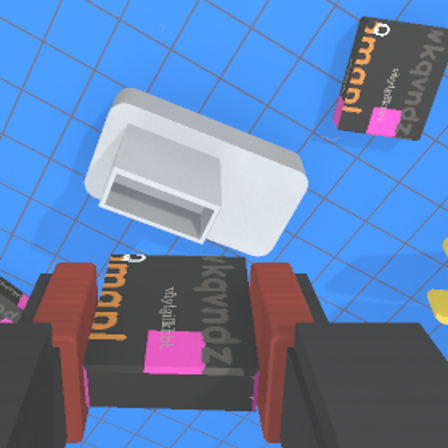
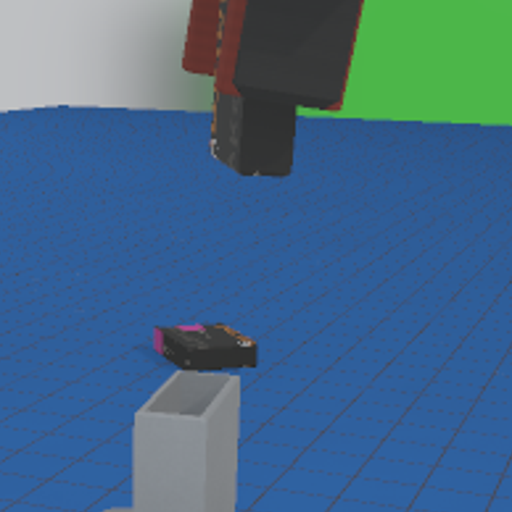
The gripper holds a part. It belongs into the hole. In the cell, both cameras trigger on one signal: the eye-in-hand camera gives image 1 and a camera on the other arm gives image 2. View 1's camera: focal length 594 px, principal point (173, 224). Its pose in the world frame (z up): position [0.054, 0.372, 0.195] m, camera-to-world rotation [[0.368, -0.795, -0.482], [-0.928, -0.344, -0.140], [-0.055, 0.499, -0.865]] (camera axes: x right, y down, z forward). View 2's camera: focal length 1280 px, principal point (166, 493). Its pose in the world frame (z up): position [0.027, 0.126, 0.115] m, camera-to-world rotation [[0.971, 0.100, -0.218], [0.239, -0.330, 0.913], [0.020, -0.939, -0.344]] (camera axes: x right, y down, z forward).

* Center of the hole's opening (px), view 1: (159, 207)
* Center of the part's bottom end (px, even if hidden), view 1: (178, 271)
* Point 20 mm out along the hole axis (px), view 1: (153, 245)
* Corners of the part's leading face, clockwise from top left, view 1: (115, 255), (241, 257), (239, 287), (117, 285)
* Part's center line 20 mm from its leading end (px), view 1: (174, 332)
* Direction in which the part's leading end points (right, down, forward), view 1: [0.04, -0.47, 0.88]
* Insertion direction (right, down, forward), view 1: [0.05, -0.50, 0.86]
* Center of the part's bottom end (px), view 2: (248, 166)
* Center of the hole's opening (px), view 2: (190, 392)
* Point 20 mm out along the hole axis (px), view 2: (193, 287)
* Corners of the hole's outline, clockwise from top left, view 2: (181, 372), (231, 376), (200, 416), (144, 411)
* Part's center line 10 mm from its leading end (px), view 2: (252, 106)
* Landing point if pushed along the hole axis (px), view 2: (238, 402)
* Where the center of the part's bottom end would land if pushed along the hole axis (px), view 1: (185, 182)
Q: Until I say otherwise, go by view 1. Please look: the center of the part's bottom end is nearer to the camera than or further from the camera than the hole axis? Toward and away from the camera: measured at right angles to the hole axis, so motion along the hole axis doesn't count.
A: Nearer
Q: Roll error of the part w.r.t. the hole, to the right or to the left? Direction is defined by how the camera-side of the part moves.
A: Left
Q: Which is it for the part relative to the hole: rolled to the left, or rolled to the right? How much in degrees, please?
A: 22° left
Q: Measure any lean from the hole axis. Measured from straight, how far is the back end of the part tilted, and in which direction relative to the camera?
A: 2°, toward the camera
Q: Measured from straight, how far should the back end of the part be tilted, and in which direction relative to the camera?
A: 2°, away from the camera
